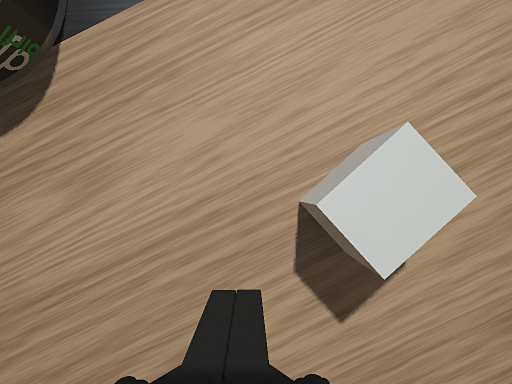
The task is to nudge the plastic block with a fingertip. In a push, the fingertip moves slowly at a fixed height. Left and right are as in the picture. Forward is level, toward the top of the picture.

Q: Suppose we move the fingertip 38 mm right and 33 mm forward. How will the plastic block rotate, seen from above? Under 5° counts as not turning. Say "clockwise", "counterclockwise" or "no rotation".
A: no rotation

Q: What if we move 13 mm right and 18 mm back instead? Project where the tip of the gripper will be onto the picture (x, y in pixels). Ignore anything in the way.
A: (272, 360)
